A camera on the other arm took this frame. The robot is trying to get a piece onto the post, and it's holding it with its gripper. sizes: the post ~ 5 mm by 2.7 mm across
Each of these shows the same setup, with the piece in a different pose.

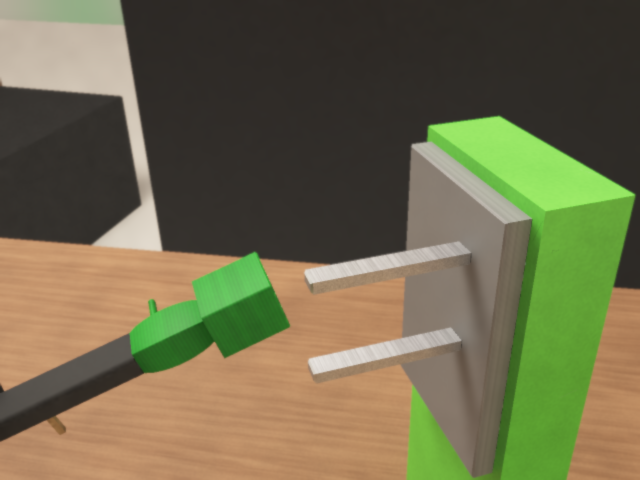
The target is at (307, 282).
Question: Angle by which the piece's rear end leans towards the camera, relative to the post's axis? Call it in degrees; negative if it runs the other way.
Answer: -10

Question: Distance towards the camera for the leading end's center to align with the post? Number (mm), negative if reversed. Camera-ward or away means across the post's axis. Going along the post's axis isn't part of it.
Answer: 0

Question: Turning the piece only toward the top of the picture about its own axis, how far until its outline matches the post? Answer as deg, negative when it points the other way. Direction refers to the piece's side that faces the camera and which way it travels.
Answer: 1

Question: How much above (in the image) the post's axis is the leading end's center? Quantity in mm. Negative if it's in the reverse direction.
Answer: 0

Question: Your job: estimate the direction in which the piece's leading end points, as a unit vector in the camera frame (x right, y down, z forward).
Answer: [0.90, -0.42, 0.09]

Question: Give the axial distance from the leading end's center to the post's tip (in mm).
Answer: 7 mm

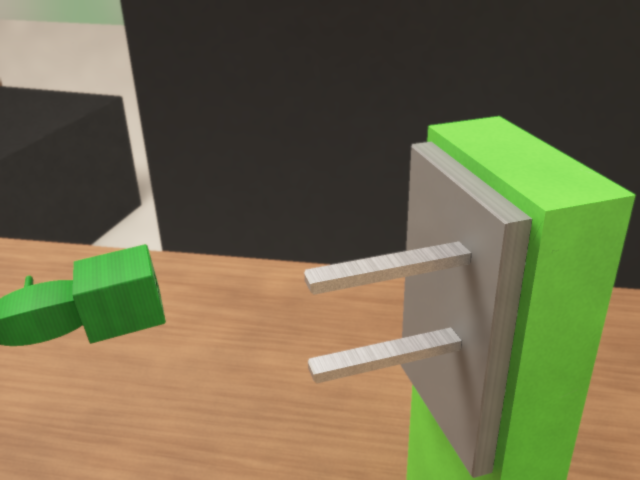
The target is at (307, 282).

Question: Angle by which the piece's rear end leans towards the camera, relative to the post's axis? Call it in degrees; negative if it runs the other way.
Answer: -2

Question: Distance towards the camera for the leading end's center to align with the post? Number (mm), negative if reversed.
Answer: 2

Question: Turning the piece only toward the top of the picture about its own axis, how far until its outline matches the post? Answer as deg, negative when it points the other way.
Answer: -1

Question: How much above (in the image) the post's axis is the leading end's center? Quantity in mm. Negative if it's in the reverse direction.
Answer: 5

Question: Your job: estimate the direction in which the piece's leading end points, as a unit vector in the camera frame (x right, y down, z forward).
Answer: [0.95, -0.24, 0.22]

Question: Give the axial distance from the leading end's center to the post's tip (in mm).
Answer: 28 mm

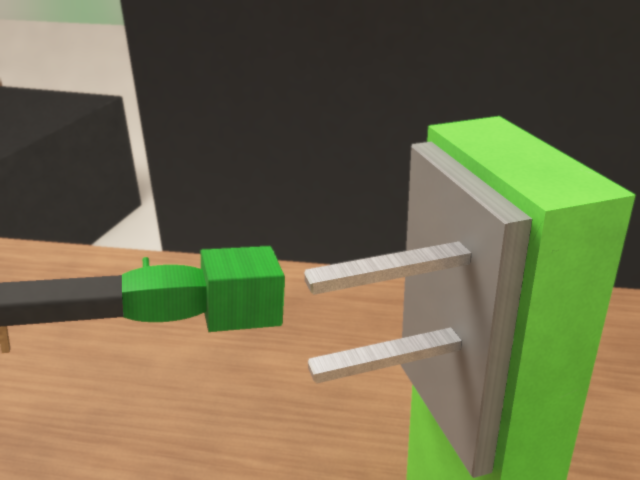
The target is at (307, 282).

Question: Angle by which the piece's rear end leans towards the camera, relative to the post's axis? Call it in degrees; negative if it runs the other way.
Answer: 2

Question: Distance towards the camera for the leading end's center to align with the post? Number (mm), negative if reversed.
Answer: -1

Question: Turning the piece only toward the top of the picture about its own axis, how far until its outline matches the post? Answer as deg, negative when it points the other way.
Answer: -4

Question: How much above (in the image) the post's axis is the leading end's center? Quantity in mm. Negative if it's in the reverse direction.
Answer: 1

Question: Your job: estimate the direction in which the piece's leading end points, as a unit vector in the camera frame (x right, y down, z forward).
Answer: [0.96, -0.05, 0.27]

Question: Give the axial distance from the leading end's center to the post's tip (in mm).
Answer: 6 mm

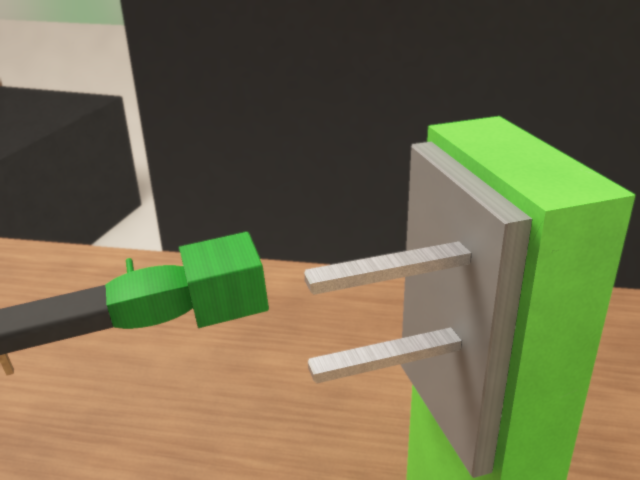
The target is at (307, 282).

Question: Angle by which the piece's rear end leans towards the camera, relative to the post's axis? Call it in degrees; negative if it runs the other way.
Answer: -2

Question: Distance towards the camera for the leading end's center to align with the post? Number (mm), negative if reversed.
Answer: 1

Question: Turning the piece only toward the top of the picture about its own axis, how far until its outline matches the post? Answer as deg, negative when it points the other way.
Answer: 2

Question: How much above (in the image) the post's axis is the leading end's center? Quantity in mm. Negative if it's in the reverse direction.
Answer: 4

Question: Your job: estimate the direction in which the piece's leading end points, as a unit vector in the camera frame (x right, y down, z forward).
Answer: [0.95, -0.22, 0.22]

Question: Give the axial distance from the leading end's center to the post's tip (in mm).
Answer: 9 mm

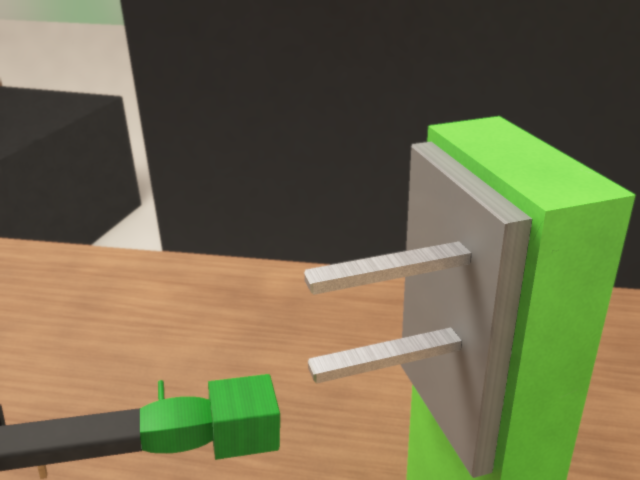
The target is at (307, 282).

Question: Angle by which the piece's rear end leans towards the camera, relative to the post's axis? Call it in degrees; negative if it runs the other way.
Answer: 0

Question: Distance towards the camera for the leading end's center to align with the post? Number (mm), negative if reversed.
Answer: 21

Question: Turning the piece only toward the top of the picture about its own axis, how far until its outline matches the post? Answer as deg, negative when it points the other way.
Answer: 1

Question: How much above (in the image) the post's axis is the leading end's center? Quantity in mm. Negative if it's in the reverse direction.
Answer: -24

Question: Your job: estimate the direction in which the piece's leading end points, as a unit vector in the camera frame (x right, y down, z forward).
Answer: [0.97, -0.07, 0.23]

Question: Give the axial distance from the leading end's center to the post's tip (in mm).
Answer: 8 mm

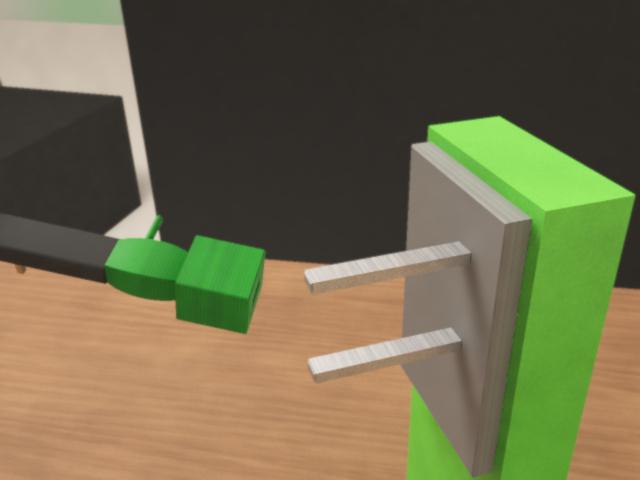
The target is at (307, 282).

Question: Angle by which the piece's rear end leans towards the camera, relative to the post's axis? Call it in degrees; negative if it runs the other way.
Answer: -15

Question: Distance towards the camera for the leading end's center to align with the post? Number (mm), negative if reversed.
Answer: 0

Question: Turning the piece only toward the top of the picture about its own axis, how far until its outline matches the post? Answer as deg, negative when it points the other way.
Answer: 18

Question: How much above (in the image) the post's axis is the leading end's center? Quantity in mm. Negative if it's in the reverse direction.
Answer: 0

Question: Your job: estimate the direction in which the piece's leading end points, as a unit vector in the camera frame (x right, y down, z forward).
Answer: [0.98, 0.21, -0.03]

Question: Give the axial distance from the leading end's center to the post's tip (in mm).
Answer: 10 mm

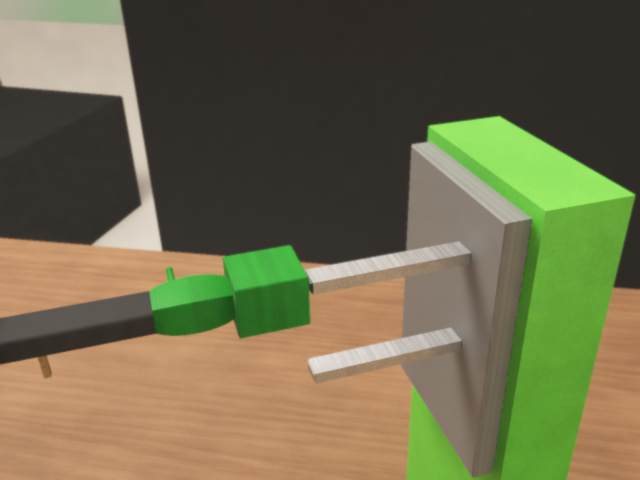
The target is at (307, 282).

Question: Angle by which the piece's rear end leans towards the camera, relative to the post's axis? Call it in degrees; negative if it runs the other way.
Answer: 0

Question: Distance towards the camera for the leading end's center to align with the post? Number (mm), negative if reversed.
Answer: 0

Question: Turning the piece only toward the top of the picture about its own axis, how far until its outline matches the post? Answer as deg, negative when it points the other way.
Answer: 0

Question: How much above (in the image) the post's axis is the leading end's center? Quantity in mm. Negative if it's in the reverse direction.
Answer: 0

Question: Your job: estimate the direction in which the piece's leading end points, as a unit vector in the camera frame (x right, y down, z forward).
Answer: [0.95, -0.17, 0.25]

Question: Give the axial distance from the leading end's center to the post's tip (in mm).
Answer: 1 mm

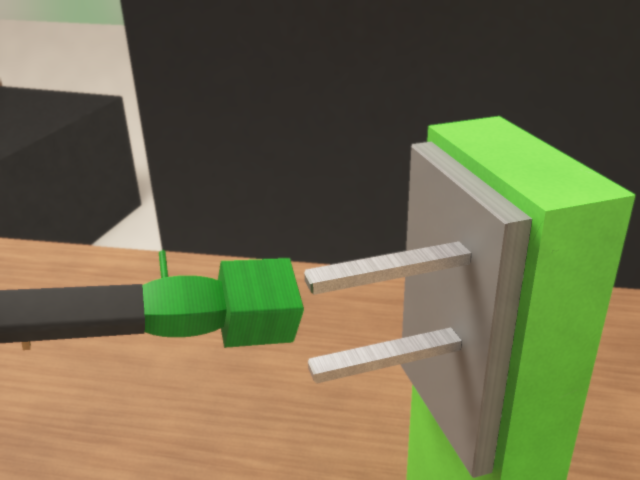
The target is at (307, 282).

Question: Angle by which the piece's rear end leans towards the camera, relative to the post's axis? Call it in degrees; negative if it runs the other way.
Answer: 5

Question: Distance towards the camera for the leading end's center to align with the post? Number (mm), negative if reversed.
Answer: 2

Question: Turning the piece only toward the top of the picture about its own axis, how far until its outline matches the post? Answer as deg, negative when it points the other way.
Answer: 18

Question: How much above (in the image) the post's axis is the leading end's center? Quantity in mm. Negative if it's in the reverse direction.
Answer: -3

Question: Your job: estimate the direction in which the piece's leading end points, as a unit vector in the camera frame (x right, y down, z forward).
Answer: [0.95, -0.02, 0.32]

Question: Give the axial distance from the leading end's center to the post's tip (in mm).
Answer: 3 mm
